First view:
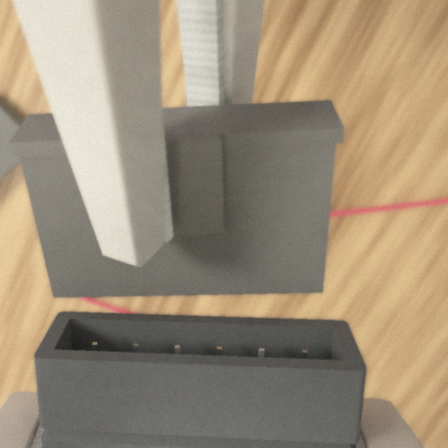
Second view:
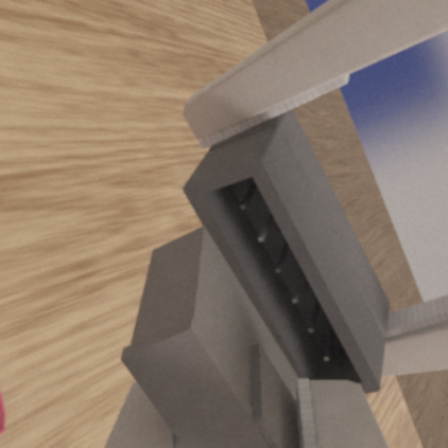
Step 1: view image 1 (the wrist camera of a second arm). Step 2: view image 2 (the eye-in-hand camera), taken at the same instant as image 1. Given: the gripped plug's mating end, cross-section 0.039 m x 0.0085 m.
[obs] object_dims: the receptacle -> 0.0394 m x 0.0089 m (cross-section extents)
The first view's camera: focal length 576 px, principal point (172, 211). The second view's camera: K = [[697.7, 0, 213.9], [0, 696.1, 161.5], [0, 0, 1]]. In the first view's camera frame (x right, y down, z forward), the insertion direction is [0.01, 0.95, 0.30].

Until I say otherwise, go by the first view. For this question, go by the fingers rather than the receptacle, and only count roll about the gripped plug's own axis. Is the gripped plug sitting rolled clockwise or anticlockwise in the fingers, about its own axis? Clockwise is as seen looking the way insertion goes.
anticlockwise
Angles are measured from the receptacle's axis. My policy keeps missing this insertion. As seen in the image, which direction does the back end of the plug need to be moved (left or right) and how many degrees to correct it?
Right, 3 degrees
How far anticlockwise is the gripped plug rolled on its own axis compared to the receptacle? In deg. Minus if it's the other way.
1
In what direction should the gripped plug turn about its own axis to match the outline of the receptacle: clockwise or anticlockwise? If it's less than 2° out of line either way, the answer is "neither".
neither
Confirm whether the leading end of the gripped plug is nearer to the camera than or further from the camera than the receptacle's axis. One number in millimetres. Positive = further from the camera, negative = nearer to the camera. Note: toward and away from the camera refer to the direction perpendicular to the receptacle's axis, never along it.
7.0
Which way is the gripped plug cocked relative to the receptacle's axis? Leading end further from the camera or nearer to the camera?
further
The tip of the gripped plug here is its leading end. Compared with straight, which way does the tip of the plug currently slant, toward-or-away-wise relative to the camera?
Away from the camera
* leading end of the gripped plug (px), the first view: (186, 278)
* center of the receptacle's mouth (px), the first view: (198, 337)
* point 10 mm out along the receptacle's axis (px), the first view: (198, 273)
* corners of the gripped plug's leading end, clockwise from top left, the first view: (65, 264), (313, 258), (323, 294), (53, 299)
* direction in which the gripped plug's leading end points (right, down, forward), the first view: [0.07, 0.84, 0.53]
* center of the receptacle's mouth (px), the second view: (284, 291)
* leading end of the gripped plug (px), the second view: (242, 336)
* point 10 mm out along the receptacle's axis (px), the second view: (270, 333)
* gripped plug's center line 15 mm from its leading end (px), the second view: (242, 405)
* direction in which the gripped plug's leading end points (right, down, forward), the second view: [0.04, -0.38, 0.92]
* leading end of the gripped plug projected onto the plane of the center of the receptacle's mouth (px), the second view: (251, 312)
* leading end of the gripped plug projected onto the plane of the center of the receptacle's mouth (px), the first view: (186, 314)
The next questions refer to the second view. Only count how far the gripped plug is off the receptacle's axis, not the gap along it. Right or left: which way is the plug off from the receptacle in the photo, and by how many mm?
Left, 3.7 mm
